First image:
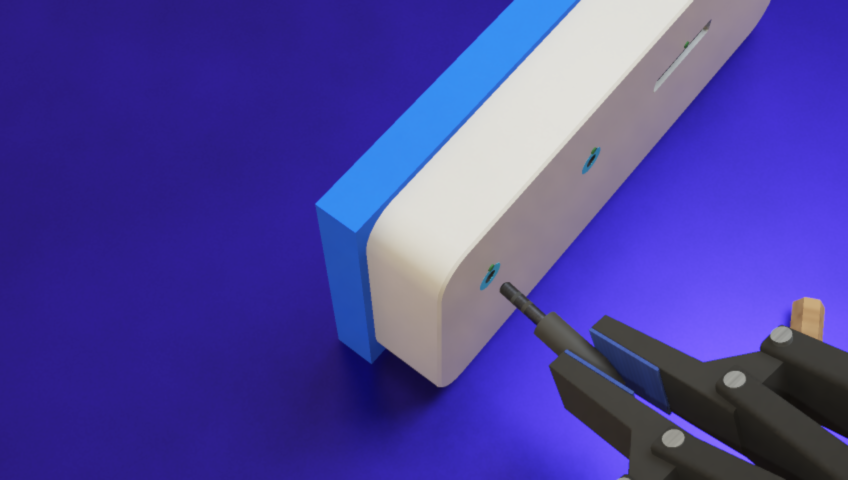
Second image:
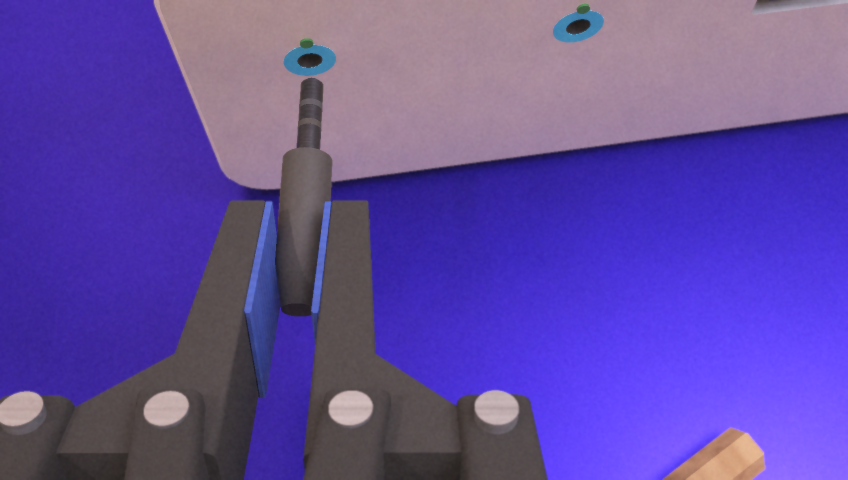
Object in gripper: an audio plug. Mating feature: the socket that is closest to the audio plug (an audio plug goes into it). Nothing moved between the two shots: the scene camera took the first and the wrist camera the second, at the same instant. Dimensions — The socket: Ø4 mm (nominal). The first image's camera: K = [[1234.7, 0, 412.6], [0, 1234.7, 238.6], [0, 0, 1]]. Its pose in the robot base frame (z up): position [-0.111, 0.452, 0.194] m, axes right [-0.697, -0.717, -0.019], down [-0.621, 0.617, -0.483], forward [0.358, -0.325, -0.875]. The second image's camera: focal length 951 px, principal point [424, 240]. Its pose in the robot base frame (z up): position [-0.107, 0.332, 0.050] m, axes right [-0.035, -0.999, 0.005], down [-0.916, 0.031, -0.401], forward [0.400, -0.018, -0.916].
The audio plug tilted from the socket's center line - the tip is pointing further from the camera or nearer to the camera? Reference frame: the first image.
further
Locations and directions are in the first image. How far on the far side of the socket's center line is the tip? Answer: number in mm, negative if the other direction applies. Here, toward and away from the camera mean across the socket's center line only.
0.0
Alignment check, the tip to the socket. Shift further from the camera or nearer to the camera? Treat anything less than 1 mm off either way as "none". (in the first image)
none
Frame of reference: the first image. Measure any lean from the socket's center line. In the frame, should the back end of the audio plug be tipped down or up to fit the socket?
up
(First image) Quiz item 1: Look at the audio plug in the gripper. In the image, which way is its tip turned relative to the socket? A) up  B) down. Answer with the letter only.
A
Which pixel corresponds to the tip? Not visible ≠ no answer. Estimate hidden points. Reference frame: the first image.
[503, 286]
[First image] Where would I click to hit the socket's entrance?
[490, 276]
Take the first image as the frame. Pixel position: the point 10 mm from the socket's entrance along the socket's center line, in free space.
[523, 299]
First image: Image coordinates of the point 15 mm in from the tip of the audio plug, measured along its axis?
[547, 325]
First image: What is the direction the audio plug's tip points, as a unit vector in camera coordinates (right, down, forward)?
[-0.67, -0.62, 0.41]
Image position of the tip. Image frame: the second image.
[312, 82]
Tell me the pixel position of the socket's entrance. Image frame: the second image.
[309, 60]
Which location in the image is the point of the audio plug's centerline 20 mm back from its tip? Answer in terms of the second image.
[305, 196]
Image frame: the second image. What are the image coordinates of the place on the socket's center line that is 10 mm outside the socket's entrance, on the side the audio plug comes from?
[316, 115]
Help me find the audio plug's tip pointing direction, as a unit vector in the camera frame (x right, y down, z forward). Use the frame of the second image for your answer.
[0.00, -0.89, 0.45]
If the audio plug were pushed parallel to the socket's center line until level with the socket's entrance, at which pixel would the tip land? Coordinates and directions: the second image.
[309, 60]
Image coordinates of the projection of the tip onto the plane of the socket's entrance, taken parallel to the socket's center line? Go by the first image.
[489, 276]
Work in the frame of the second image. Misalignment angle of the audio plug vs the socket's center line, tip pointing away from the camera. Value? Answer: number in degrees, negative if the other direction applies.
3
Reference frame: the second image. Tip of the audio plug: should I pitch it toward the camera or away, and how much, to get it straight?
Toward, 3°
